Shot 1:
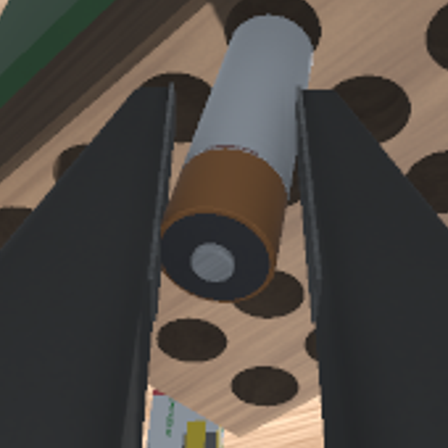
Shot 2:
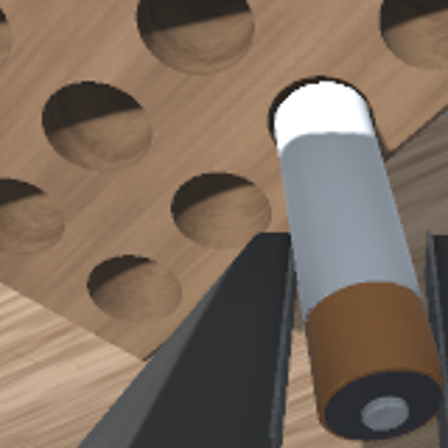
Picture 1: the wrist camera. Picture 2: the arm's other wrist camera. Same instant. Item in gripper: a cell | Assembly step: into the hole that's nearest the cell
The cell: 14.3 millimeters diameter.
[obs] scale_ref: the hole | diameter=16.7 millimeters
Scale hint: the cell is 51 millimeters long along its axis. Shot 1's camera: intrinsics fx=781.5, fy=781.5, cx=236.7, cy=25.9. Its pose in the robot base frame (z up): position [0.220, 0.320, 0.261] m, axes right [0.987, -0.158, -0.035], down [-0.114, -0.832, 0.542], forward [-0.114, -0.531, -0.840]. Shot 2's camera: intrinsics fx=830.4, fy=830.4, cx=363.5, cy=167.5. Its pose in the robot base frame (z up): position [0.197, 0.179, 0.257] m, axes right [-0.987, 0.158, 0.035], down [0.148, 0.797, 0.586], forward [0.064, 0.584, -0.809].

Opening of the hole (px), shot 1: (272,32)
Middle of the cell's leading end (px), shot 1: (271,51)
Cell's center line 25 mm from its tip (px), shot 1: (248,134)
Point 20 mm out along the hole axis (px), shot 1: (273,105)
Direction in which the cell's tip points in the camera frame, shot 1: [0.17, -0.45, 0.88]
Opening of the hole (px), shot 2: (321,122)
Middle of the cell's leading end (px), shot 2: (321,119)
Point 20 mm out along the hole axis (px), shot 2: (320,202)
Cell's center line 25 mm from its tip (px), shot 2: (347,239)
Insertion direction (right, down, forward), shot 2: [-0.04, -0.59, 0.81]
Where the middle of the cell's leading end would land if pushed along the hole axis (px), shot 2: (321,110)
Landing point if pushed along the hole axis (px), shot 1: (271,42)
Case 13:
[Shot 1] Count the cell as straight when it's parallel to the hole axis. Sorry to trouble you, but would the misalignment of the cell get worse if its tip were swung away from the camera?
Yes
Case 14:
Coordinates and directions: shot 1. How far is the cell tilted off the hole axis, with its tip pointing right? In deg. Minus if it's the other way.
8
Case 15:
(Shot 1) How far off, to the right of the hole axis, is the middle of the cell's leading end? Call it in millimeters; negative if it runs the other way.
-0.3
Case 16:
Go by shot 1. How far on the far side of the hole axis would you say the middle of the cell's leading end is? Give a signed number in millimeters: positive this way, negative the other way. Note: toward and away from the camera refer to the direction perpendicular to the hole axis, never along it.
2.2
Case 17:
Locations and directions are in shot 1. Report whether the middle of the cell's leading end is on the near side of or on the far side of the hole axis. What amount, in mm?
2.2 mm to the far side
